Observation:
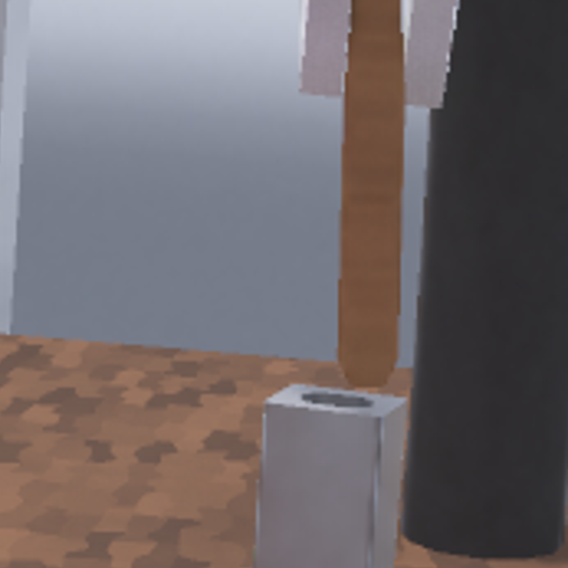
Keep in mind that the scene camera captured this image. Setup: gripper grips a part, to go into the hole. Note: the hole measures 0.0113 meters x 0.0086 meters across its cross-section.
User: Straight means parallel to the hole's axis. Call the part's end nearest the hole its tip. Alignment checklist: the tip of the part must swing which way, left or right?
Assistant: left
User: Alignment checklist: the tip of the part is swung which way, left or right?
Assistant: right
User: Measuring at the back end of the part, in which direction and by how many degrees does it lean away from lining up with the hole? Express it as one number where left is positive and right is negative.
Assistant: +3°
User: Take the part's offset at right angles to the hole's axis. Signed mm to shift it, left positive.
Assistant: 4.3 mm
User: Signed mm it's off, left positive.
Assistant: -4.3 mm
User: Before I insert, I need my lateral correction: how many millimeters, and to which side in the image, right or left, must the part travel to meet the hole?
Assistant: 4.3 mm, left
